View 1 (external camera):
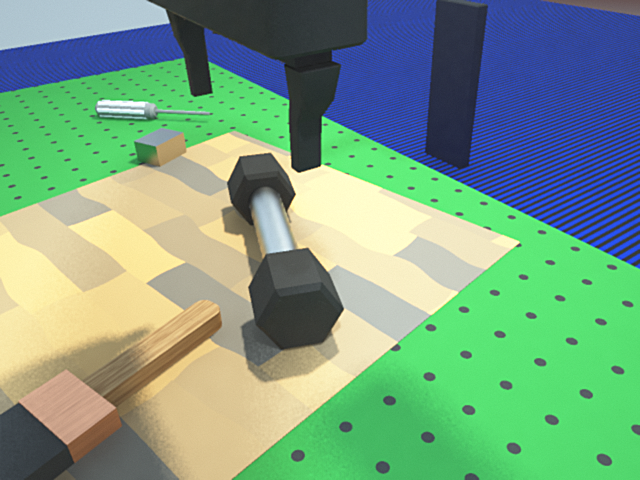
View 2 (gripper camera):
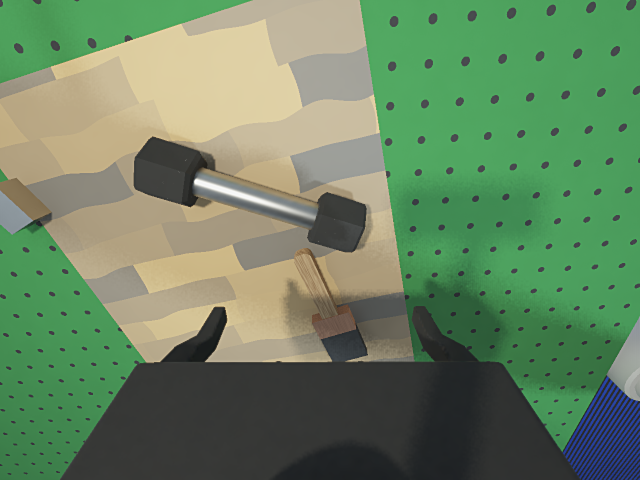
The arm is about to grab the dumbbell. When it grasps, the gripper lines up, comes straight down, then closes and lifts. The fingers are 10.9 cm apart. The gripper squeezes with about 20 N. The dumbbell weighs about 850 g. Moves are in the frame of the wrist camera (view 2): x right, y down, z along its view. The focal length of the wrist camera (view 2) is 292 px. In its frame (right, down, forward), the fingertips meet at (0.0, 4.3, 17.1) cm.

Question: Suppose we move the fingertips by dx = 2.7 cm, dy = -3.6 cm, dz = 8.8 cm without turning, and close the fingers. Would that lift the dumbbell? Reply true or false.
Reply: false
